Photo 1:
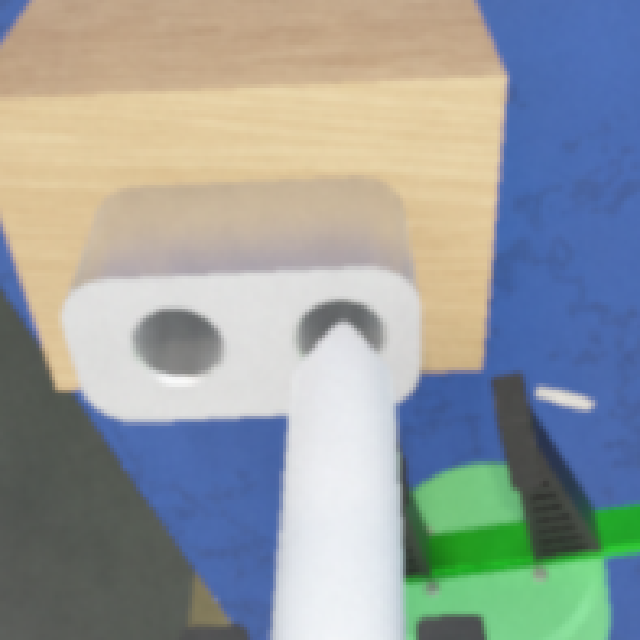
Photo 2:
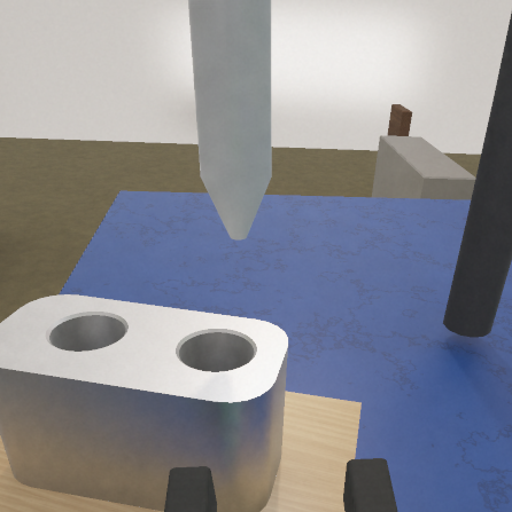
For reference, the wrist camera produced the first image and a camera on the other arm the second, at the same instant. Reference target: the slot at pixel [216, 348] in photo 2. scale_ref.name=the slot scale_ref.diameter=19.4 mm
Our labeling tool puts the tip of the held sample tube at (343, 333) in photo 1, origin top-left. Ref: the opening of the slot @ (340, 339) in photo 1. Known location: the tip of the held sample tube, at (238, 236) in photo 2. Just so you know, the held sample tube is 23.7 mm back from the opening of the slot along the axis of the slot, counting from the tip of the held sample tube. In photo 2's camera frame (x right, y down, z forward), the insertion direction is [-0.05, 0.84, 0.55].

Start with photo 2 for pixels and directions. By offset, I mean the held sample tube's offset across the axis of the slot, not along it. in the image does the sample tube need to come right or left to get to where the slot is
left

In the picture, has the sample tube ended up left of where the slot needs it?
No
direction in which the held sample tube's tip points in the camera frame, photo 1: [0.00, -0.67, 0.74]

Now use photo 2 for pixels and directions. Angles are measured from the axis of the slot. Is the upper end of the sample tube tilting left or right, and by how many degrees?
Left, 2 degrees

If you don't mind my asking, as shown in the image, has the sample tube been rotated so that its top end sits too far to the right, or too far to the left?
Its top end sits 2° too far to the left.
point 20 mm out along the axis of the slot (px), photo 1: (343, 397)
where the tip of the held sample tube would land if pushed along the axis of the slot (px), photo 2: (238, 315)
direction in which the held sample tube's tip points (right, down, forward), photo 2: [-0.02, 0.85, 0.53]
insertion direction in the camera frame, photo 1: [-0.04, -0.68, 0.73]

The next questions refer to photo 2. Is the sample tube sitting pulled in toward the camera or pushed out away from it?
Pushed out away from the camera, 17.9 mm.

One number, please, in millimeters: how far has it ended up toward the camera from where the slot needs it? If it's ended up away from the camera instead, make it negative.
-17.9 mm
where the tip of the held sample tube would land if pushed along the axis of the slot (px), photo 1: (340, 264)
